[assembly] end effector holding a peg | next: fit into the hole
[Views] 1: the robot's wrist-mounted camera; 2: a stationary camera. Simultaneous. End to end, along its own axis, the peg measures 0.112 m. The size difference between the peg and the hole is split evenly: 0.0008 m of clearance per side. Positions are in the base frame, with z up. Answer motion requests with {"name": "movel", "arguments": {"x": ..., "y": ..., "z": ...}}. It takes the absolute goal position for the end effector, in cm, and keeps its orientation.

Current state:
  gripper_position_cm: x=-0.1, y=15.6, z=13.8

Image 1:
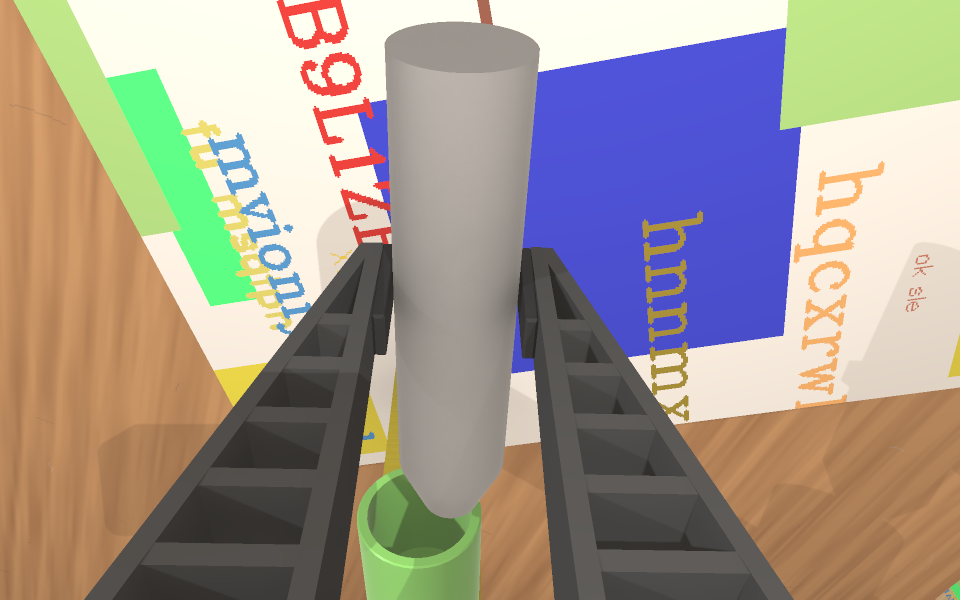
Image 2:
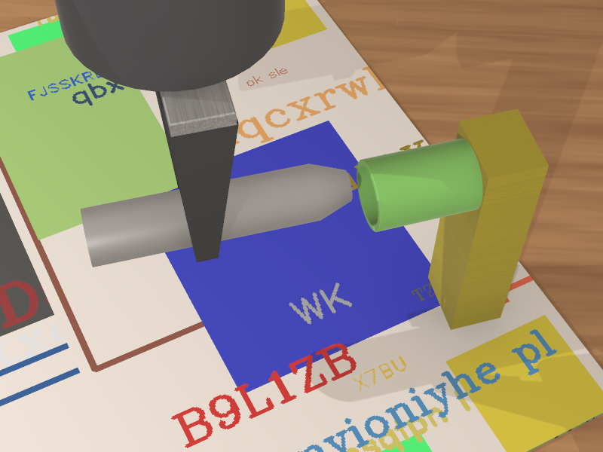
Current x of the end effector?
-0.1 cm
